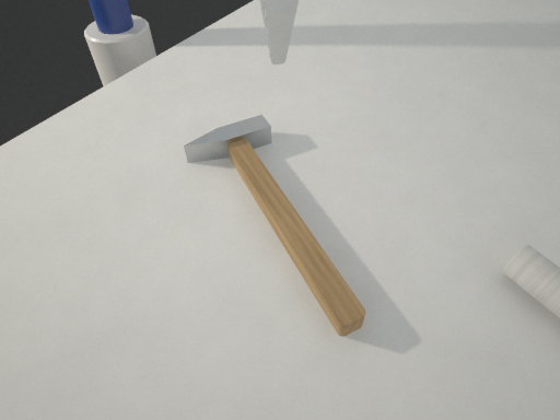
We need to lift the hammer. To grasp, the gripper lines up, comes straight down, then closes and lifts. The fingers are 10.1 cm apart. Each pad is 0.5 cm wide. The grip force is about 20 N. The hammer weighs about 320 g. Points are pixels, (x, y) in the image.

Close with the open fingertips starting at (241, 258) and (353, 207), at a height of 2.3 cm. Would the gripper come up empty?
Yes.
